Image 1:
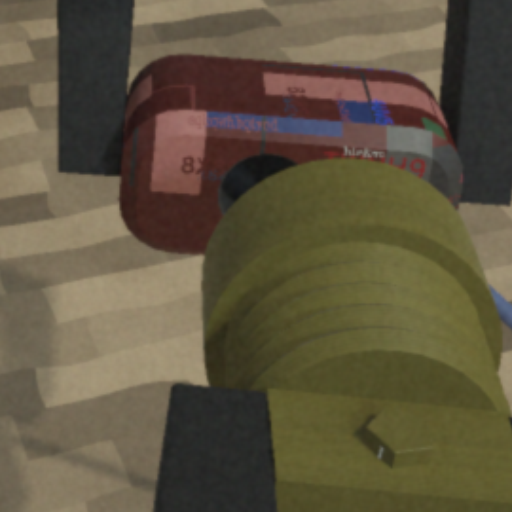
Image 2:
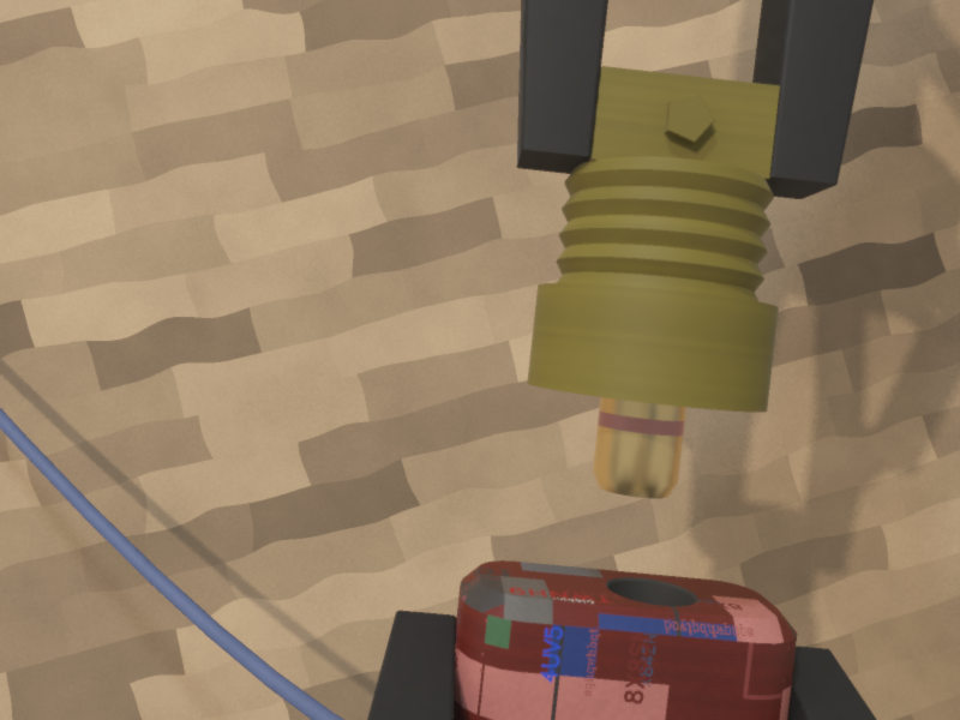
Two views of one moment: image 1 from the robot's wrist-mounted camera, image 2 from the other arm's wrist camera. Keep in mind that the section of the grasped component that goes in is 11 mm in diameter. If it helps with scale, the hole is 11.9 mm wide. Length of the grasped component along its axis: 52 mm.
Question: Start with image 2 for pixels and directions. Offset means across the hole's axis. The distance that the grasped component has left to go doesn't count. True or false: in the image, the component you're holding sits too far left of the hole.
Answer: True
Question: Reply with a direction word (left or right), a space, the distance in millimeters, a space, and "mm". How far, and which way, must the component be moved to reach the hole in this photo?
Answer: right 4 mm
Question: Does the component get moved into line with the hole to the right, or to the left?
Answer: right
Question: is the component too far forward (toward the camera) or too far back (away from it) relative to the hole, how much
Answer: too far forward, 8 mm
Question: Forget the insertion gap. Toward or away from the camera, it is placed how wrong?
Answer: Too much toward the camera
